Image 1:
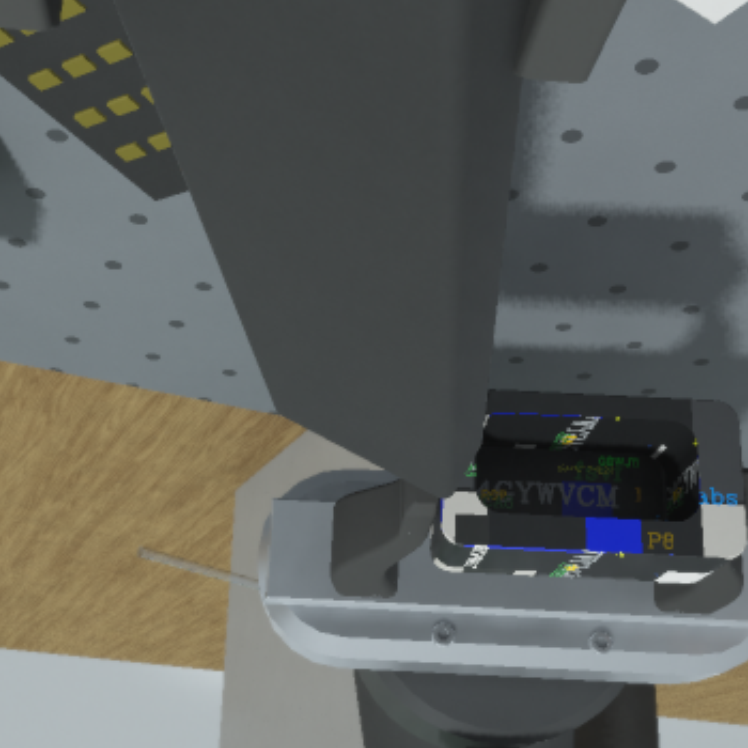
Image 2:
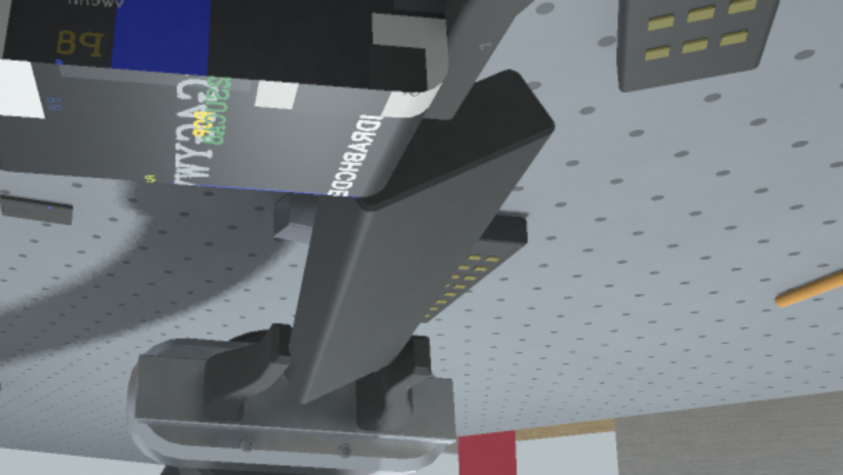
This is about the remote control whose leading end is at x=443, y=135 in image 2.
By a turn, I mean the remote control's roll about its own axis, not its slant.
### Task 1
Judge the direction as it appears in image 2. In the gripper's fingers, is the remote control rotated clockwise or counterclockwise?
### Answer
counterclockwise

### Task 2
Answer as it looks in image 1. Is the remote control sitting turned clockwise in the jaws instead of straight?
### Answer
yes
